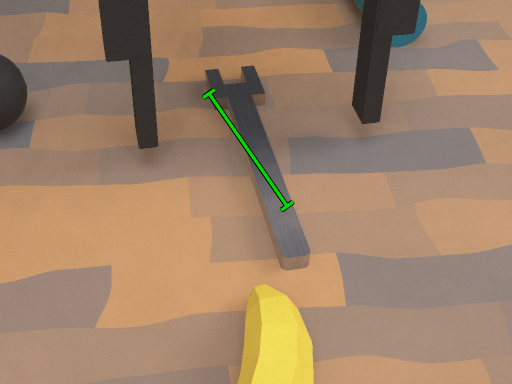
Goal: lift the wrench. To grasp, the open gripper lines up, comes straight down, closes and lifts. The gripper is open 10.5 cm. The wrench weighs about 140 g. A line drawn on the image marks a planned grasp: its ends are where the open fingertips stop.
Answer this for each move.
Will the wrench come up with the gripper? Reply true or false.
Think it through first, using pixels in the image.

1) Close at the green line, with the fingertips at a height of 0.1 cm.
Open fingertips: (209, 93) and (287, 206)
Way in: a finger hits the wrench at (275, 202).
Answer: false
